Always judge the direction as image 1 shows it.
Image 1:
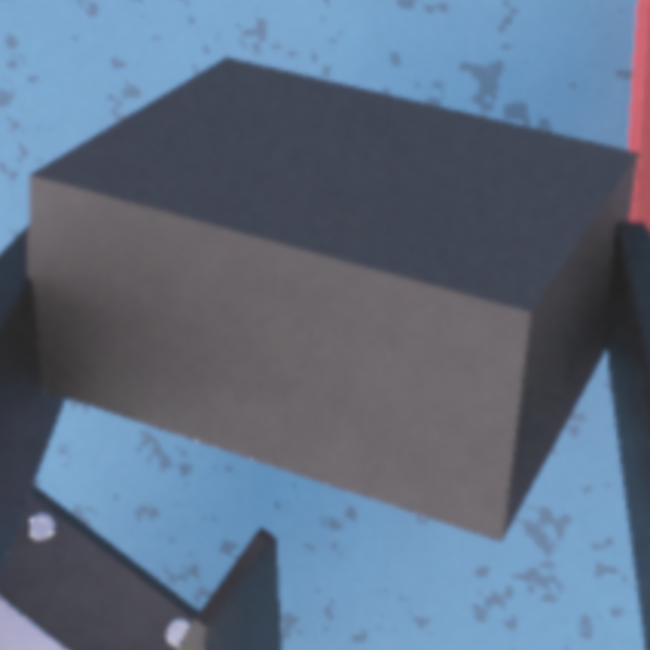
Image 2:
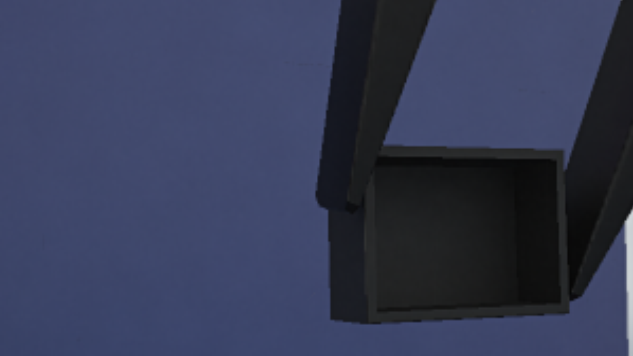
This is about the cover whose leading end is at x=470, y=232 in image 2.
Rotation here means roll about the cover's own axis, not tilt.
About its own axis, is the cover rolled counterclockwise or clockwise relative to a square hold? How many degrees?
Clockwise, 20 deg

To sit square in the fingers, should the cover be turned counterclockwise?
Yes
